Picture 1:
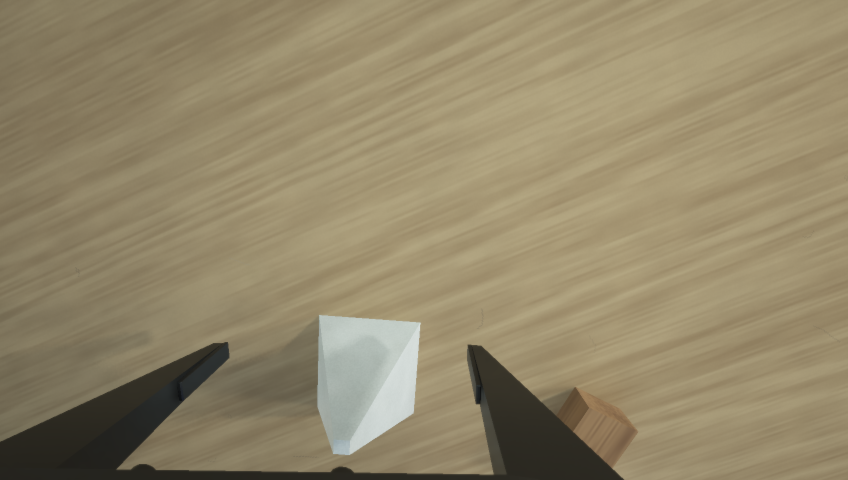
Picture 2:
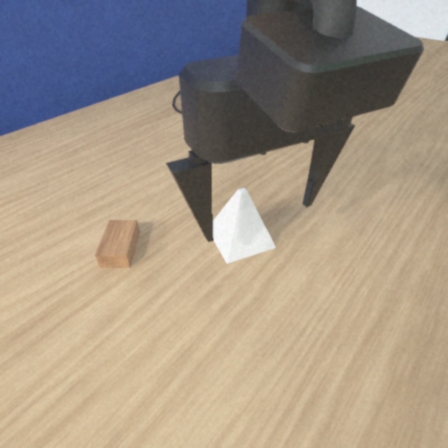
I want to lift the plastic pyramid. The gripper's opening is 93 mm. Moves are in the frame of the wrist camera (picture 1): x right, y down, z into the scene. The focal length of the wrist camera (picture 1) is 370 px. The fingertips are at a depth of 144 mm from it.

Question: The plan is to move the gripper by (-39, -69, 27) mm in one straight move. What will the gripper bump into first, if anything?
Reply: Nothing
